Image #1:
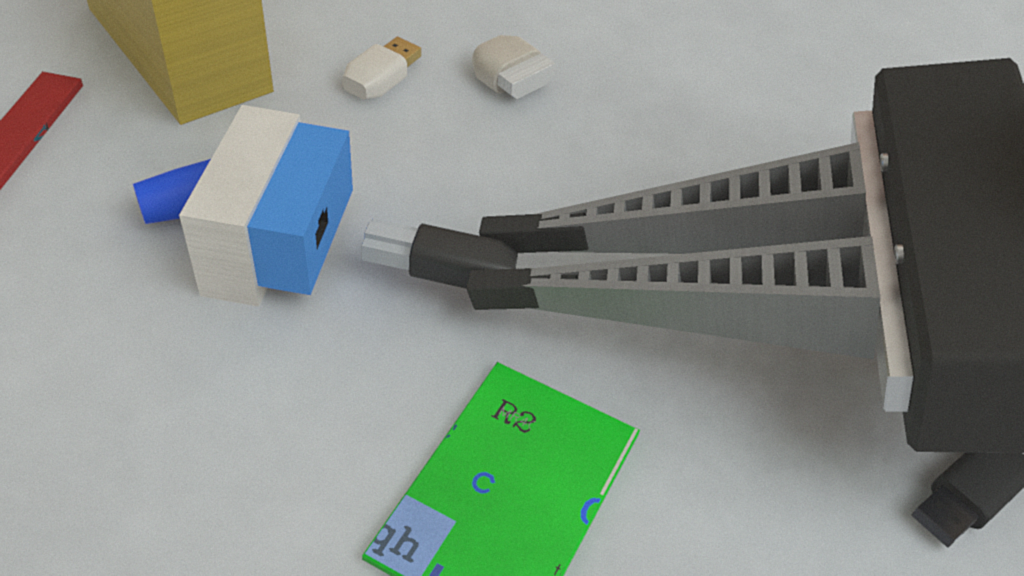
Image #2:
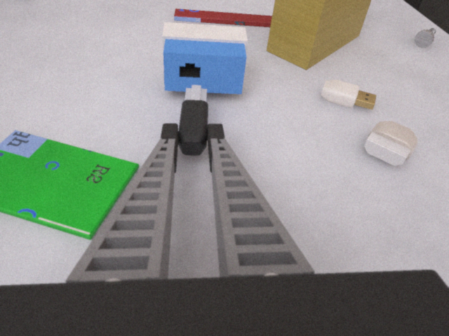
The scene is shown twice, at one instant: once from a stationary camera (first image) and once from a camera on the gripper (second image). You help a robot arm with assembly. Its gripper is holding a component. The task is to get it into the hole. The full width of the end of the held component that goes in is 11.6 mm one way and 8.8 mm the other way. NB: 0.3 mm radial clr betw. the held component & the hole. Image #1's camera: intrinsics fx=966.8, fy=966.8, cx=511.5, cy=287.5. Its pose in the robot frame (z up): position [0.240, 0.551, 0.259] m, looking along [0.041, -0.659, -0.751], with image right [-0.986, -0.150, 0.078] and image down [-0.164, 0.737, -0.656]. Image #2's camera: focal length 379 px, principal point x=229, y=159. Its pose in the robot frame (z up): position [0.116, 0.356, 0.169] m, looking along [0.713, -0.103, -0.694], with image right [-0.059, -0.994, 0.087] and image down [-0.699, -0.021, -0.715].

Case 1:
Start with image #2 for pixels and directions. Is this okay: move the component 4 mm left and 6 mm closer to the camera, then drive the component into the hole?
No. Tilt the component's back end 2 deg right, pivoting on its leading end. Then make that move, and push it straight in.
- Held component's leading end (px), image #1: x=366, y=238
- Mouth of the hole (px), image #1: x=322, y=228
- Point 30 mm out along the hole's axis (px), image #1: x=420, y=245
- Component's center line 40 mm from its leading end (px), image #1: x=494, y=267
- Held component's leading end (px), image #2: x=196, y=92
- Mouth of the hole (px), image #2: x=189, y=72
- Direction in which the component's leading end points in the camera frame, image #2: [-0.01, -0.71, 0.70]
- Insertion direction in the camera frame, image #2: [-0.05, -0.70, 0.71]
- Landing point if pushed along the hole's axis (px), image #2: x=196, y=81
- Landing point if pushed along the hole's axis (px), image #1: x=327, y=232
